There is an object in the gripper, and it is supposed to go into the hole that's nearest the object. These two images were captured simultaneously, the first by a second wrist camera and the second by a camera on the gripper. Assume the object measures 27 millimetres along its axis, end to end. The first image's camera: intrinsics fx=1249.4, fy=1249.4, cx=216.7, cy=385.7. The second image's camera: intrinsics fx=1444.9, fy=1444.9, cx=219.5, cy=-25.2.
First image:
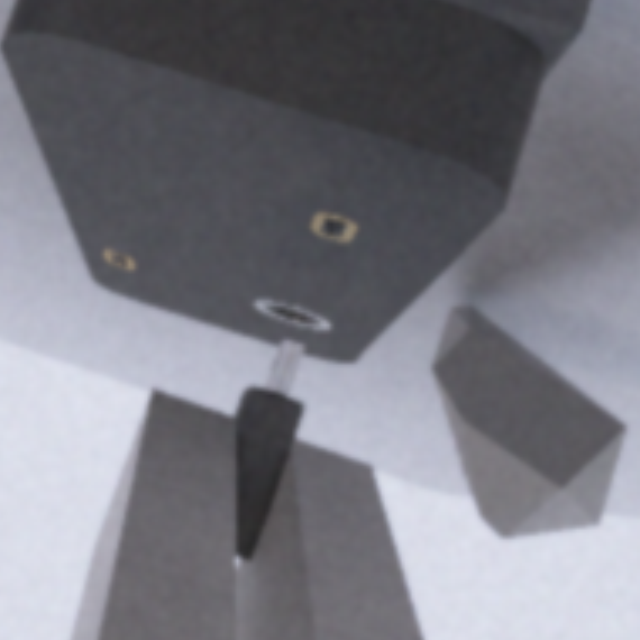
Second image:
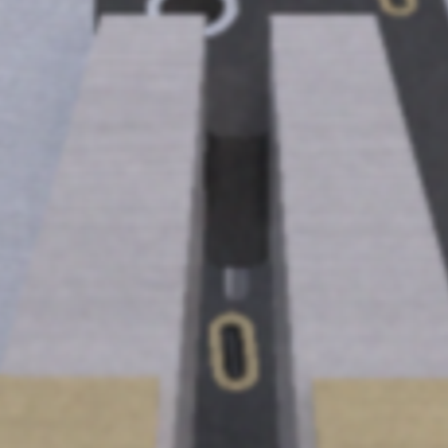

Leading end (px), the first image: (292, 343)
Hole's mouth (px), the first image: (333, 227)
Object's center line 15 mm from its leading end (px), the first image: (254, 455)
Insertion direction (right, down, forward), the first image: [0.30, -0.95, 0.11]
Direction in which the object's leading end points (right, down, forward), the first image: [0.33, -0.94, 0.07]
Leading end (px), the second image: (236, 273)
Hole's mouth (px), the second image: (233, 351)
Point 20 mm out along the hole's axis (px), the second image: (230, 248)
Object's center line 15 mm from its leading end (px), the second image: (237, 183)
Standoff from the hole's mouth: 16.1 mm
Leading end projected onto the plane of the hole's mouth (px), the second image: (238, 355)
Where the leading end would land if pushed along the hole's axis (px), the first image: (329, 224)

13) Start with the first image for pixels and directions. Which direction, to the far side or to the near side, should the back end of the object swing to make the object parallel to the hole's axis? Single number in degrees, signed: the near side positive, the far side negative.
2

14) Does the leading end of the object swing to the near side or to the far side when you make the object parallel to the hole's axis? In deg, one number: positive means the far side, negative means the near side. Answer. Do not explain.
2

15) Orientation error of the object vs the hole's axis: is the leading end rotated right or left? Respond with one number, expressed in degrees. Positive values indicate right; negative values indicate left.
1

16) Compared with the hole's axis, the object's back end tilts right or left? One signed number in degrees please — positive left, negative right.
1
